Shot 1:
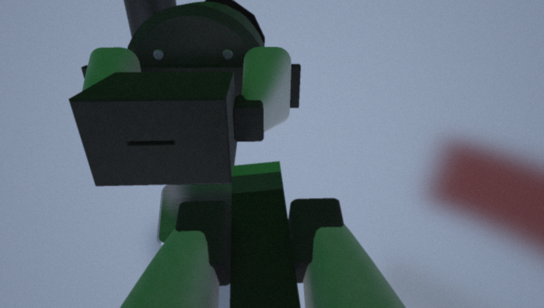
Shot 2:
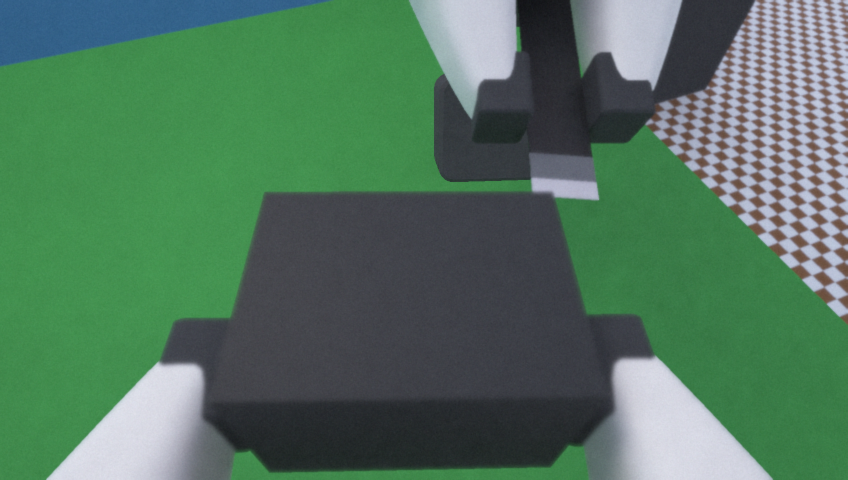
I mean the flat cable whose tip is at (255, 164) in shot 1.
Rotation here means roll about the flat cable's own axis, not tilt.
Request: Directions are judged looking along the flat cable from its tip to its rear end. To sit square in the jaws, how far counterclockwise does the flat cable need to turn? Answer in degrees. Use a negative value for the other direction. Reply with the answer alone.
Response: +4
